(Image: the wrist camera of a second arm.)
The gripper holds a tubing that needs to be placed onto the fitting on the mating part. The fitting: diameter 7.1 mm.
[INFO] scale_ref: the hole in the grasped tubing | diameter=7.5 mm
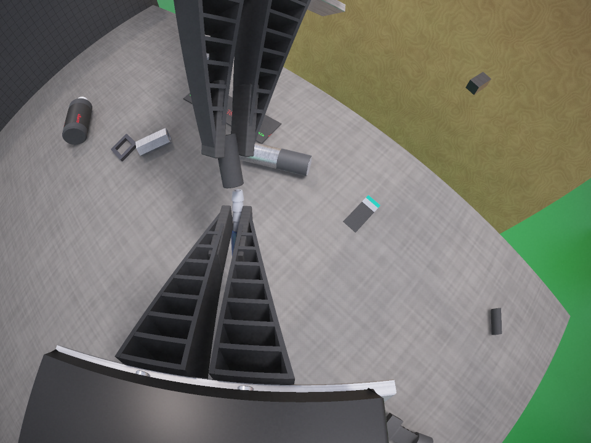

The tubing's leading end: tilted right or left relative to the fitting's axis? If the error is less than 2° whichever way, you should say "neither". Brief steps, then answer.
Leading end at [233, 185]
20 mm back along its center line: [226, 147]
If it were straight, that would be at [233, 146]
The difference has a component of 6.4 px left
At about 1.99 px/mm, that's 6.4 / 1.99 = 3.2 mm
Its rear end leans asin(3.2 / 20) = 9° that way, so its leading end points right
So: right
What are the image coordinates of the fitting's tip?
[237, 190]
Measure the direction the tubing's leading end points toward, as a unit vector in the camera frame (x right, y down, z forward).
[0.12, 0.93, 0.36]
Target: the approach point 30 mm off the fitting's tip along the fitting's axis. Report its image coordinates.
[237, 136]
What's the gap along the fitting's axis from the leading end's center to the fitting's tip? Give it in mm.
5.6 mm
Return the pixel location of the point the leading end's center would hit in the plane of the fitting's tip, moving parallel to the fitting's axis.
[233, 196]
